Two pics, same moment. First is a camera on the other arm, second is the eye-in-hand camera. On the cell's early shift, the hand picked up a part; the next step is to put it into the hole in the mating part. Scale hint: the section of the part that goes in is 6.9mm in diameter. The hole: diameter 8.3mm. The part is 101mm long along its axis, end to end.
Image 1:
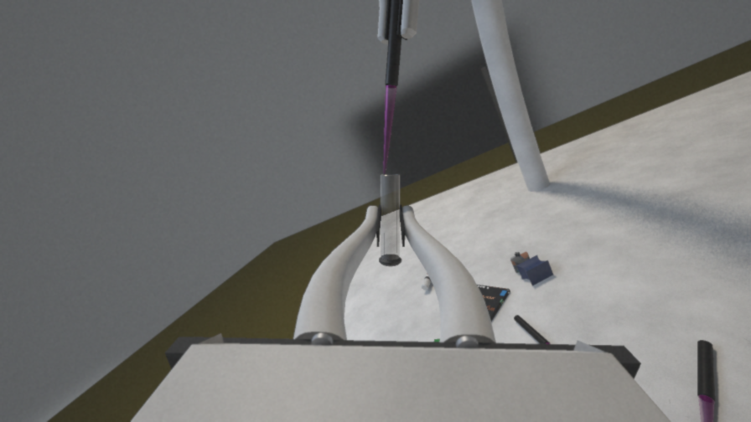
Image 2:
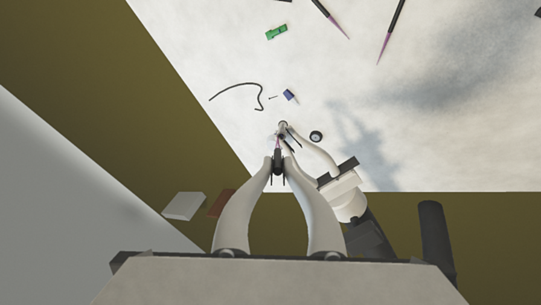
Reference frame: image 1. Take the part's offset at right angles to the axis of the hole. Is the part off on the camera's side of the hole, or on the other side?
the other side

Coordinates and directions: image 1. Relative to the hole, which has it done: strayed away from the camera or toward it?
away

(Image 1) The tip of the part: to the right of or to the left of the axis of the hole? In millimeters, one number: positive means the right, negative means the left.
-3.6

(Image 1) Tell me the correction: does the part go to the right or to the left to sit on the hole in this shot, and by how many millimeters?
To the right, 3.6 millimeters

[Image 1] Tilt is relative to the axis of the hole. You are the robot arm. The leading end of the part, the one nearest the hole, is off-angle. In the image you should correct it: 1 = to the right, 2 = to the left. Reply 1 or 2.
1

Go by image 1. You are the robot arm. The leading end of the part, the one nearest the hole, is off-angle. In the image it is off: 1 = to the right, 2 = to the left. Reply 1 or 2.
2
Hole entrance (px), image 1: (390, 174)
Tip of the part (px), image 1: (384, 174)
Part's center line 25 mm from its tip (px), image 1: (387, 133)
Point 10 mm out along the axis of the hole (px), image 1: (390, 158)
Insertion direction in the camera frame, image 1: [0.01, 0.99, 0.16]
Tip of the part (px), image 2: (277, 136)
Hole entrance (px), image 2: (281, 136)
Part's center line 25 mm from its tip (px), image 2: (277, 142)
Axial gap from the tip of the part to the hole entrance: 0.2 mm
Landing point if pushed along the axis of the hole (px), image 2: (277, 136)
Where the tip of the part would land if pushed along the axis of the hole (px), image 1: (384, 174)

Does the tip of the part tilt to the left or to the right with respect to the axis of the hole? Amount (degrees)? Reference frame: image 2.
3.4° left

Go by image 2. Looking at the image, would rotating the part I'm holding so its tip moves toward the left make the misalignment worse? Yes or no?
Yes
